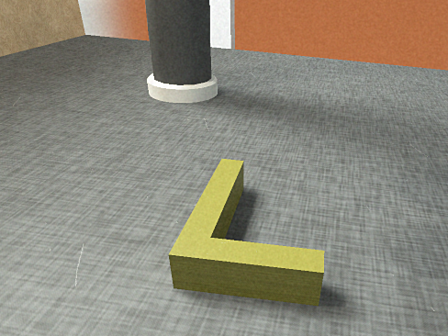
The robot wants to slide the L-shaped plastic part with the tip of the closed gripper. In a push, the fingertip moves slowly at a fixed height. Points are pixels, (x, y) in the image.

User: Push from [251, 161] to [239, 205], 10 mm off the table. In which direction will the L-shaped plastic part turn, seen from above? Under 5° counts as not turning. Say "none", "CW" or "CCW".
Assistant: none
